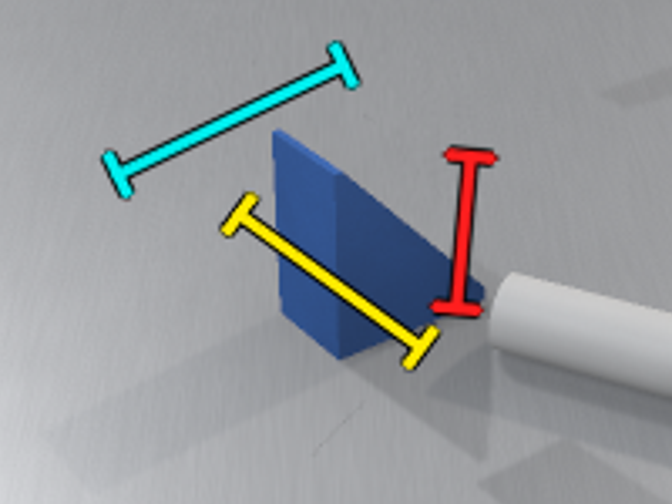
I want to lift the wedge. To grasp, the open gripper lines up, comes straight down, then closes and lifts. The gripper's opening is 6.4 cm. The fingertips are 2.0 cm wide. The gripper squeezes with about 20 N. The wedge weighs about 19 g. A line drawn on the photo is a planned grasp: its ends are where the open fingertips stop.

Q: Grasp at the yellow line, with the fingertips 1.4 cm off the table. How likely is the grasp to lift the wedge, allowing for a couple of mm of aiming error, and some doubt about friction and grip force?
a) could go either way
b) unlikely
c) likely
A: c
